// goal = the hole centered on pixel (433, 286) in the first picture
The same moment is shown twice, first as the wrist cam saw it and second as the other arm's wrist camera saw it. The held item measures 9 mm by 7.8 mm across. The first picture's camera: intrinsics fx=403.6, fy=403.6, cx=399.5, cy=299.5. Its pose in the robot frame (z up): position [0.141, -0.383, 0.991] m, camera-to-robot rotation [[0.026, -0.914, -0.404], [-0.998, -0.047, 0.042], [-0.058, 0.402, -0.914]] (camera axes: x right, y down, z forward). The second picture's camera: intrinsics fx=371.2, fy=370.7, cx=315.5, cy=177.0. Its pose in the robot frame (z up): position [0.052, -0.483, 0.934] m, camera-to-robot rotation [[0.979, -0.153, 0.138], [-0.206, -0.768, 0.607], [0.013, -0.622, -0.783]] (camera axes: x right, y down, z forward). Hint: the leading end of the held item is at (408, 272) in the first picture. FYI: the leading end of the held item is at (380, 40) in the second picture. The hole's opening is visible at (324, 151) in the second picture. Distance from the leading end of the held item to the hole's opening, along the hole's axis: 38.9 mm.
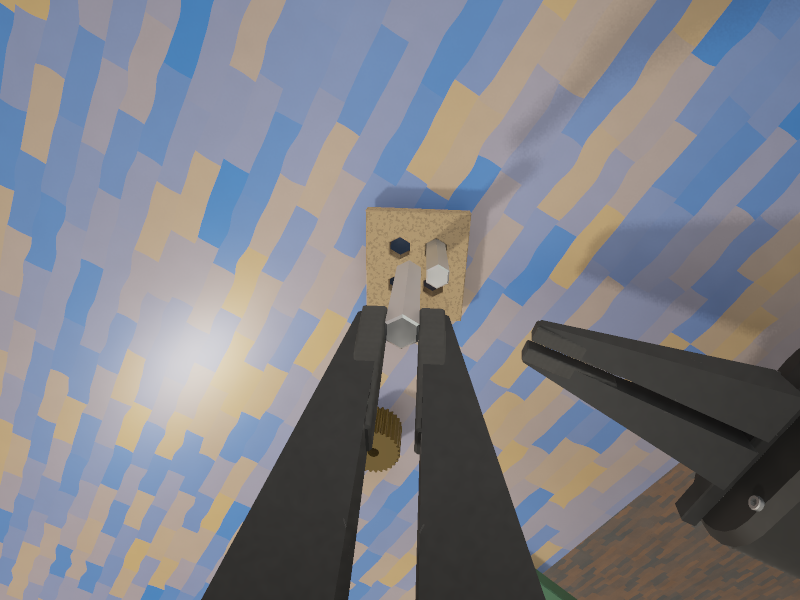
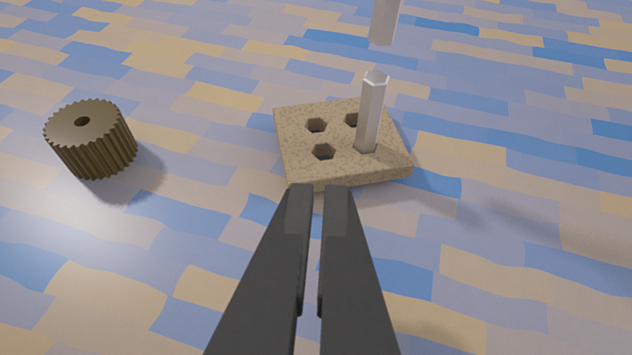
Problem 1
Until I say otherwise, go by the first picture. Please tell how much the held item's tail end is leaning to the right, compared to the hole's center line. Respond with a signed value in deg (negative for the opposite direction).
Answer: 0
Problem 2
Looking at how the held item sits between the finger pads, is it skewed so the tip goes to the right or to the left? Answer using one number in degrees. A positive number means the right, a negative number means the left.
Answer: 0
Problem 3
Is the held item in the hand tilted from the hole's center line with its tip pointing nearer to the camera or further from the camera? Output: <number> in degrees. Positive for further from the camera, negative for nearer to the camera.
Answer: 1
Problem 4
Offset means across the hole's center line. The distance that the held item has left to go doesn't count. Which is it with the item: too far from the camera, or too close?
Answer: Too close to the camera, 20 mm.
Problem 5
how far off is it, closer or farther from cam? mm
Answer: closer, 20 mm
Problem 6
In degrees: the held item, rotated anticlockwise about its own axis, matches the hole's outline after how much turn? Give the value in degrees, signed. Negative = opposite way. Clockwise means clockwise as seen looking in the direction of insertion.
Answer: 1
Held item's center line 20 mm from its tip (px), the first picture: (406, 295)
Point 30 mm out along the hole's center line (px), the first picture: (434, 317)
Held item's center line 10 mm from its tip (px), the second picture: (386, 10)
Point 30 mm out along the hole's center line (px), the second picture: (326, 88)
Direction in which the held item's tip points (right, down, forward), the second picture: [-0.04, 0.63, 0.78]
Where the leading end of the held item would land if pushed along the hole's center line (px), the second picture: (366, 126)
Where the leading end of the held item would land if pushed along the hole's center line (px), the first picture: (412, 240)
